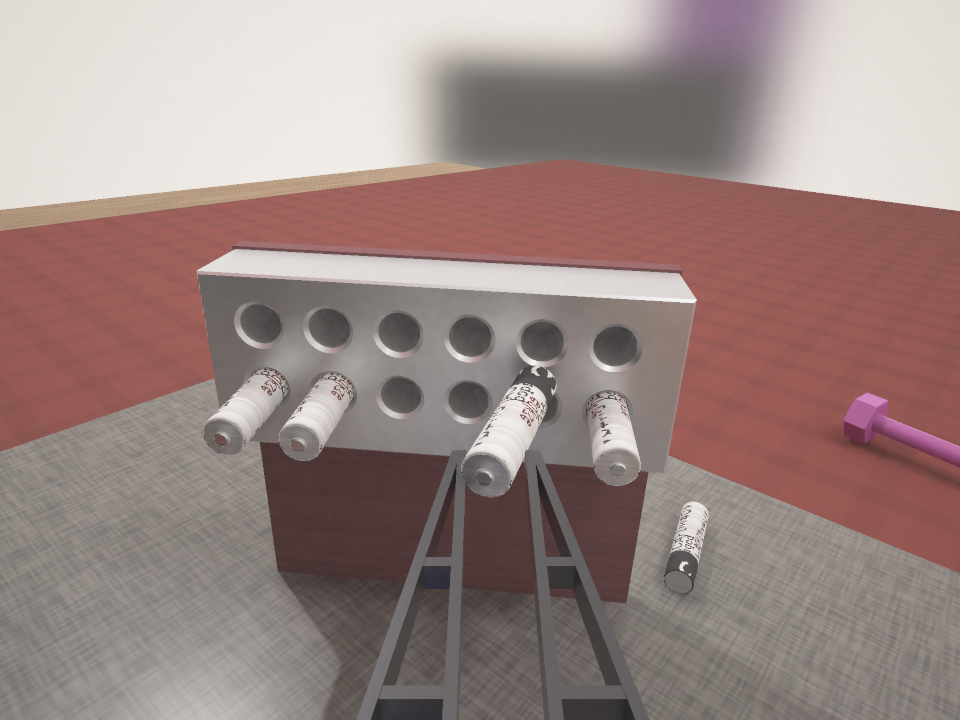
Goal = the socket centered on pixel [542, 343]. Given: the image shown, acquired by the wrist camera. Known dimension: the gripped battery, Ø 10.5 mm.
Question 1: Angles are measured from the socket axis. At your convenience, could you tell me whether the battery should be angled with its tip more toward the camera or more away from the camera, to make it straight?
Toward
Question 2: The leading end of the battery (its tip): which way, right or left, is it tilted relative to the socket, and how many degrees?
Right, 12°
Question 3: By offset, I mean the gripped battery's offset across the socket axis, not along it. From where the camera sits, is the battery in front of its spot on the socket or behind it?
behind
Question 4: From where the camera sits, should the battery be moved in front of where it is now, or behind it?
in front
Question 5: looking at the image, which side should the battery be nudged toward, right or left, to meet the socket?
right
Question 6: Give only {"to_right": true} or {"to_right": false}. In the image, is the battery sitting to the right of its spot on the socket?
{"to_right": false}
